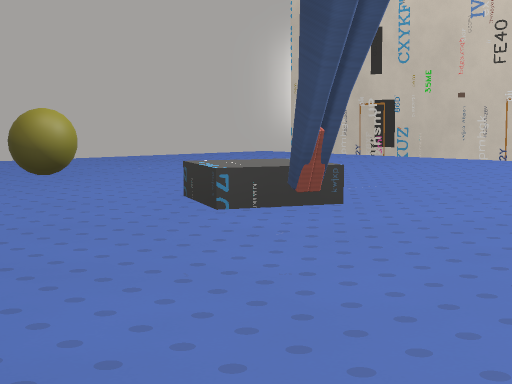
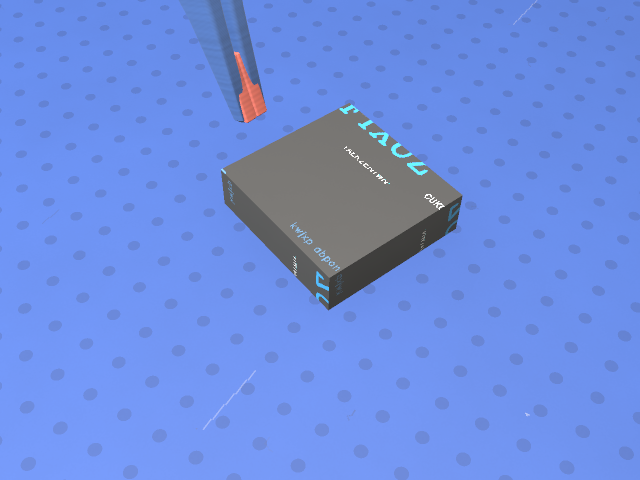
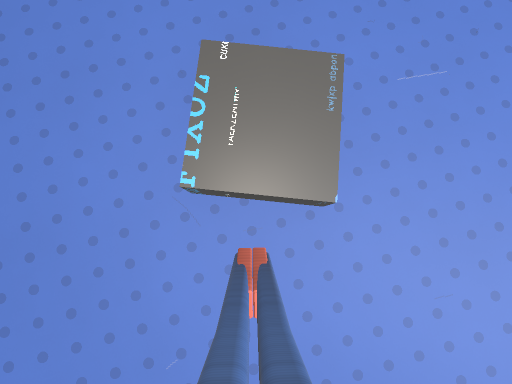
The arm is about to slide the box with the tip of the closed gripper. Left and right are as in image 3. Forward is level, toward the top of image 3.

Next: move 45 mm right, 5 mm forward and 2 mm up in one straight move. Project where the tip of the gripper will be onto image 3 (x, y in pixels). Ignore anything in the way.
(351, 246)

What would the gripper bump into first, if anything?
Nothing

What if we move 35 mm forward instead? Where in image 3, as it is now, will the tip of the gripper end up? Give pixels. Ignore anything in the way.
(252, 181)

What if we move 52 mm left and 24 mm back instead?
(131, 316)
